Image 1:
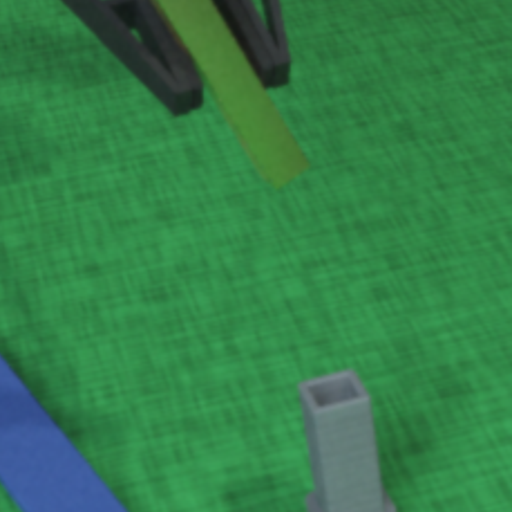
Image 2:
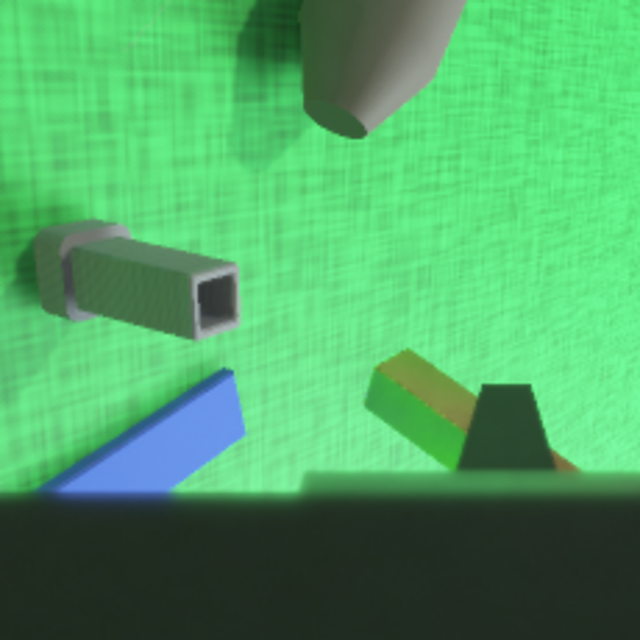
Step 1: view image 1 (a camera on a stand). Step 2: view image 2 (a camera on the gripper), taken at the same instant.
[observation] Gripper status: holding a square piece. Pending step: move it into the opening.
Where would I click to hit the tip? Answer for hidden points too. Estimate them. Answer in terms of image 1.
(286, 172)
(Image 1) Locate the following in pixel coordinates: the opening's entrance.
(333, 389)
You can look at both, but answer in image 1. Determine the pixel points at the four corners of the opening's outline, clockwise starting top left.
(307, 384), (347, 373), (359, 394), (319, 405)
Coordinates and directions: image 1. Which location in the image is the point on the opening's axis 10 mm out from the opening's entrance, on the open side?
(327, 342)
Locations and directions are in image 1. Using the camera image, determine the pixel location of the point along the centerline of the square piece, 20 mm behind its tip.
(229, 79)
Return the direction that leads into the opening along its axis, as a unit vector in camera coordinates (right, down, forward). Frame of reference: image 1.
[0.04, 0.80, 0.60]
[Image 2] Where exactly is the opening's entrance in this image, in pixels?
(217, 302)
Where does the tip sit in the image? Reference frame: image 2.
(384, 375)
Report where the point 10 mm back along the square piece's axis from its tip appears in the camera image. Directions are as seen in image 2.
(440, 416)
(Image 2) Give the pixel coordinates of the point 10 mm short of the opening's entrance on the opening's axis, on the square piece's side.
(266, 314)
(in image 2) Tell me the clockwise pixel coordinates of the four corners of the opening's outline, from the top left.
(199, 283), (233, 273), (235, 319), (201, 330)
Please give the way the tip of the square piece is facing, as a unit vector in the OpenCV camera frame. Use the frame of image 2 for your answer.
[-0.78, -0.56, 0.28]
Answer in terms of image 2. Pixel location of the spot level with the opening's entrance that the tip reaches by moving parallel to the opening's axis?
(171, 319)
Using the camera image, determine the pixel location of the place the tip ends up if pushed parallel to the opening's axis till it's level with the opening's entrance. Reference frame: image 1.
(315, 362)
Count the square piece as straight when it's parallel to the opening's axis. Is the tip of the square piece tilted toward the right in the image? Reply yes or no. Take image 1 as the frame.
yes
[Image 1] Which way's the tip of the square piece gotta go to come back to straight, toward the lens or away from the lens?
Toward
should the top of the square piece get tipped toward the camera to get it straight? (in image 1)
no
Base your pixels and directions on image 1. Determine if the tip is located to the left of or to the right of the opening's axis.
left
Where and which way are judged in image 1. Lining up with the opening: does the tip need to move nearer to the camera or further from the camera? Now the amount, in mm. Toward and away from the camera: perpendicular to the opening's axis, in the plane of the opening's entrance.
10 mm nearer
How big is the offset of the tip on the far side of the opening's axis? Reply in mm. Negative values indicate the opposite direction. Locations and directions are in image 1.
10
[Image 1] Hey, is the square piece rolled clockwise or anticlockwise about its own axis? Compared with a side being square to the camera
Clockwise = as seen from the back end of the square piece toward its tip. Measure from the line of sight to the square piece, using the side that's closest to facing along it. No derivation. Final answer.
anticlockwise
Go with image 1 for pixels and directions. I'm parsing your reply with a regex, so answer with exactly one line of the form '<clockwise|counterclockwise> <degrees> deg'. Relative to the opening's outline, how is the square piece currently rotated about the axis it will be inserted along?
counterclockwise 8 deg
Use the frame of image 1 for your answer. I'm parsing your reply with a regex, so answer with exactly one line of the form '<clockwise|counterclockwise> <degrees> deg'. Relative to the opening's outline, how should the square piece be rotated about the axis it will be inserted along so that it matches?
clockwise 8 deg
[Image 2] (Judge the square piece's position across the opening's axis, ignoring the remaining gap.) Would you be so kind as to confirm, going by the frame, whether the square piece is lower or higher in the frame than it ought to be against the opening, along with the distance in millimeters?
Lower, 4 mm
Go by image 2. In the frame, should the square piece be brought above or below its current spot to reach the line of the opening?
Above
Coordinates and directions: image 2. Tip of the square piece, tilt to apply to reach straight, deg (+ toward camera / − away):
-7°
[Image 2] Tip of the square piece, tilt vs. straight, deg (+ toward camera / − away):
7°
